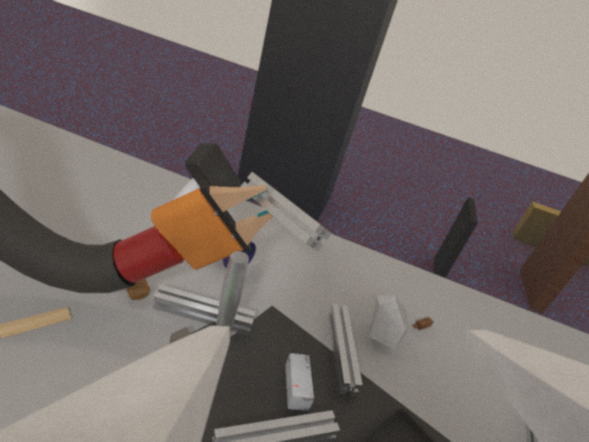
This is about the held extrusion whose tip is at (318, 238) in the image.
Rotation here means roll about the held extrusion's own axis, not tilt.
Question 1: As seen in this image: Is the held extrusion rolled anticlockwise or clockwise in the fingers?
anticlockwise
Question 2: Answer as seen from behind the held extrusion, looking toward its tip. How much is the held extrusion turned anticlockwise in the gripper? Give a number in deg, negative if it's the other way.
-18
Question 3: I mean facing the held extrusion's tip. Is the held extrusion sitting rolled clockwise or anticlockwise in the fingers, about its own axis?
anticlockwise
